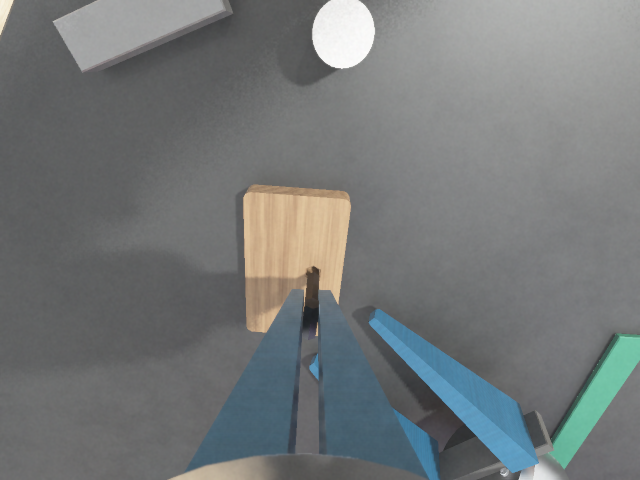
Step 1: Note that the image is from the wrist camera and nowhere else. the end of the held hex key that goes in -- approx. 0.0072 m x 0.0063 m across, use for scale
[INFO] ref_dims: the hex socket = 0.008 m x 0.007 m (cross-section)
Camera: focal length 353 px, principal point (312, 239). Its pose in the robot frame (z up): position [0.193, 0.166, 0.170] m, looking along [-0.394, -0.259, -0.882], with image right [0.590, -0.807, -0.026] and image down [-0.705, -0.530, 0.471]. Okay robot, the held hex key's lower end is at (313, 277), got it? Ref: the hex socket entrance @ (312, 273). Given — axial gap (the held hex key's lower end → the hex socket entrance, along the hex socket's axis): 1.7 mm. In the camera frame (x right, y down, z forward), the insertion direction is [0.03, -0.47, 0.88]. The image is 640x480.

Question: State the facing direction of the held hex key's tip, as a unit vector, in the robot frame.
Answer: [0.01, -0.02, -1.00]

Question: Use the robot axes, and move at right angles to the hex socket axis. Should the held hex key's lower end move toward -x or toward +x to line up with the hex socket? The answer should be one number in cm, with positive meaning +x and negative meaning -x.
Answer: +0.10

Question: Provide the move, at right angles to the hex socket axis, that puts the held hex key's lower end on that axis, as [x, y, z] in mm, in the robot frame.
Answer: [1.0, 1.2, 0.0]

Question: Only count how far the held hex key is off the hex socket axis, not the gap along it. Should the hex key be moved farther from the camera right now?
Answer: No

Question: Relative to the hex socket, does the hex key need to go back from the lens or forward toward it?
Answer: Forward toward the lens, 1.5 mm.

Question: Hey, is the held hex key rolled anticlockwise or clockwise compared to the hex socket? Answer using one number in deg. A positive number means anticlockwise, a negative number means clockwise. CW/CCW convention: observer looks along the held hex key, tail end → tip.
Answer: -2.6

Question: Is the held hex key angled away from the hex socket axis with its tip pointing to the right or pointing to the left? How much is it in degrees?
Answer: right, 1.2 degrees
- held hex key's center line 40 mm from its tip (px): (309, 329)
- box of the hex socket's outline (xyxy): [306, 267, 319, 279]
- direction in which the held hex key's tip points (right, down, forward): [0.05, -0.47, 0.88]
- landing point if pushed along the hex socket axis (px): (313, 275)
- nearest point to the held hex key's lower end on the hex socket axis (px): (312, 274)
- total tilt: 1.2 degrees
